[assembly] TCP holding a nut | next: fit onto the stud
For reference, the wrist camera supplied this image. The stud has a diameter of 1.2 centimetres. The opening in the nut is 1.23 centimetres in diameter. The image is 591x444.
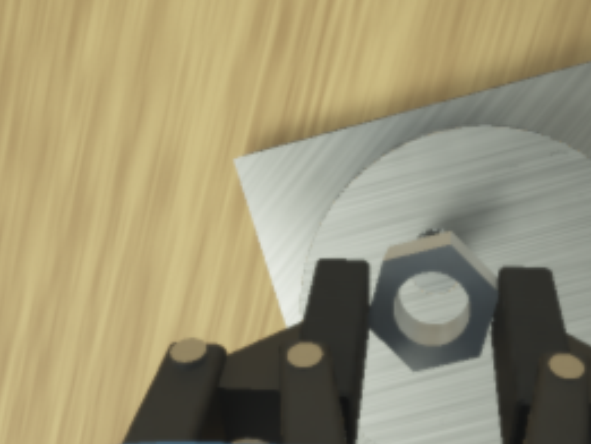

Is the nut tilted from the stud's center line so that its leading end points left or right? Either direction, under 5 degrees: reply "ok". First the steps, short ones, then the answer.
Leading end at [434, 290]
10 mm back along its center line: [431, 308]
If it were straight, that would be at [435, 309]
The difference has a component of 3.6 px left
At about 6.25 px/mm, that's 3.6 / 6.25 = 0.6 mm
Its back end leans asin(0.6 / 10) = 3° that way, so its leading end points right
Answer: ok
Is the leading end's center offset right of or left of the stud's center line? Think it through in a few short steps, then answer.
Leading end at [434, 290], stud at [436, 270]
Gap along the axis ≈ 35.5 mm
Pushed straight on, it lands at [430, 244]
Its miss has a component of 5.2 px left
Scale that way ≈ 4.47 px/mm
Offset = 5.2 / 4.47 = 1.2 mm
Answer: Left
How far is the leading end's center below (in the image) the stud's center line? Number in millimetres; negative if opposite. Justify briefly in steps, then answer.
Leading end at [434, 290], stud at [436, 270]
Gap along the axis ≈ 35.5 mm
Pushed straight on, it lands at [430, 244]
Its miss has a component of 26.8 px up in the image
Scale that way ≈ 4.35 px/mm
Offset = 26.8 / 4.35 = 6.2 mm
Answer: -6.2
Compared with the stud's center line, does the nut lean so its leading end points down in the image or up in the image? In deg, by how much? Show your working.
Leading end at [434, 290]
10 mm back along its center line: [431, 308]
If it were straight, that would be at [435, 309]
The difference has a component of 0.1 px up in the image
At about 5.99 px/mm, that's 0.1 / 5.99 = 0.0 mm
Its back end leans asin(0.0 / 10) = 0° that way
Answer: 0 degrees
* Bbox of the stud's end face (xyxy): [410, 246, 461, 295]
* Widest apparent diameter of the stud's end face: 51 px
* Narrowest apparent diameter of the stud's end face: 49 px
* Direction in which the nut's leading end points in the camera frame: [0.06, -0.18, 0.98]
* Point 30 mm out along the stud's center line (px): [439, 314]
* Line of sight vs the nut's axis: 17 degrees
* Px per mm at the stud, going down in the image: 4.3
